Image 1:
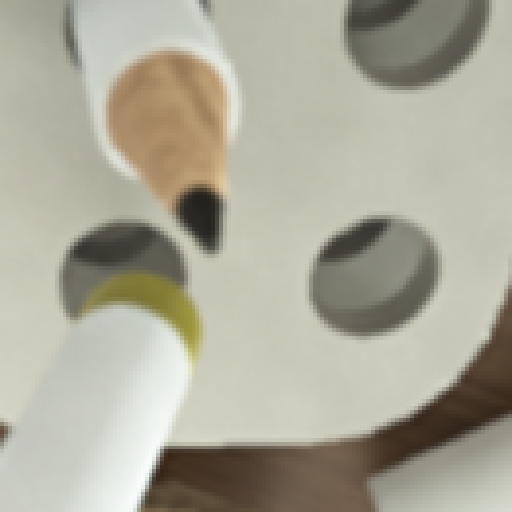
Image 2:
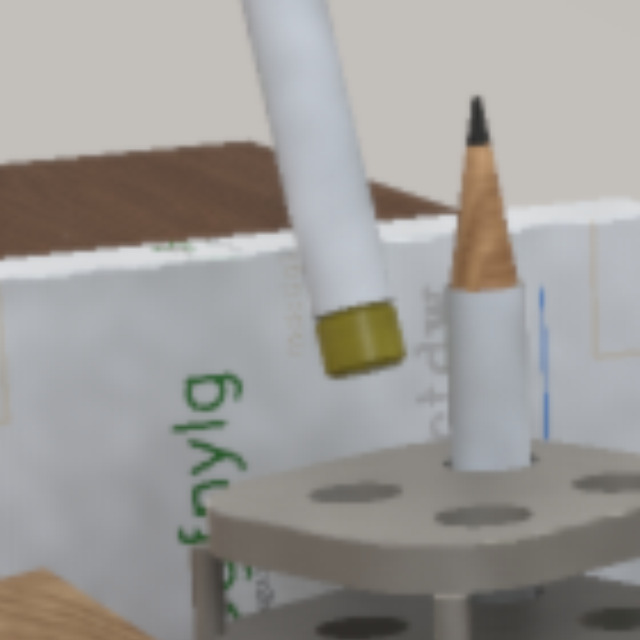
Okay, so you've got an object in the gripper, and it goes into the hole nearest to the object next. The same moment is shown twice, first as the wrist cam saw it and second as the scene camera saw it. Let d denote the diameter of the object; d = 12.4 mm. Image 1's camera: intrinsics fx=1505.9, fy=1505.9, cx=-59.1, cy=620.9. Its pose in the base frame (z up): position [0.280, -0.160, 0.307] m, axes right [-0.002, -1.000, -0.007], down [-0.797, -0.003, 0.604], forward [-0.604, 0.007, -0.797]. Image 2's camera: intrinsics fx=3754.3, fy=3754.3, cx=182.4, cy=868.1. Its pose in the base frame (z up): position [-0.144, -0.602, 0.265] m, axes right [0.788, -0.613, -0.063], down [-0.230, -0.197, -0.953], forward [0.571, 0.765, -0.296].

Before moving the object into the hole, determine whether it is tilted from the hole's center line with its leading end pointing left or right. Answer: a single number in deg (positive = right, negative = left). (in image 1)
+16
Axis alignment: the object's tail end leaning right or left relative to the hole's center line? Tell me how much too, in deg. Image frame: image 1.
Left, 16 degrees
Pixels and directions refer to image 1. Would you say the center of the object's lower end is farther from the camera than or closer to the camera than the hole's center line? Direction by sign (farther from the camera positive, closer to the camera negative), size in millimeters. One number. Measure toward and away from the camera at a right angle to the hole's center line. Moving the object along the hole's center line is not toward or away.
-3.1
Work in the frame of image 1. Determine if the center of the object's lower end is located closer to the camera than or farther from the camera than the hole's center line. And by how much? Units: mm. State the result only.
Closer, 3.1 mm
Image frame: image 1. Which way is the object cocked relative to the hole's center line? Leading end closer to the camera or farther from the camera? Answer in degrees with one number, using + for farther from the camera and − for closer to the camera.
+6
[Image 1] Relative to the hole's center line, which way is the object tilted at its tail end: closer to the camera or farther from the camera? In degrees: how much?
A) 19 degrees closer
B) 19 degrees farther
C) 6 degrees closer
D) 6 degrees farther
C
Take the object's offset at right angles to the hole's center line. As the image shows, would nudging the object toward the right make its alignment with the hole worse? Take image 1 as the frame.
Yes
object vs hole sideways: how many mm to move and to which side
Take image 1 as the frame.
1.1 mm, left
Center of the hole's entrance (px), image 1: (122, 282)
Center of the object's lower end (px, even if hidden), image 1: (143, 326)
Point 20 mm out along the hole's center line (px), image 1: (139, 366)
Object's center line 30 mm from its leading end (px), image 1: (71, 470)
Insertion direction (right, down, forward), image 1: [0.01, -0.60, 0.80]
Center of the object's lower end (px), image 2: (367, 371)
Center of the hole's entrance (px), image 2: (355, 493)
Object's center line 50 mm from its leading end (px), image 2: (292, 39)
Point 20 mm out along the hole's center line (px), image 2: (348, 360)
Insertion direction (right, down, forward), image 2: [0.06, 0.95, 0.30]
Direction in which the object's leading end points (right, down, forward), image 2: [0.22, 0.97, 0.04]
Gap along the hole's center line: 17.8 mm
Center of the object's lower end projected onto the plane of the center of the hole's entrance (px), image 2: (373, 489)
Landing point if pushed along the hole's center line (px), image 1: (126, 254)
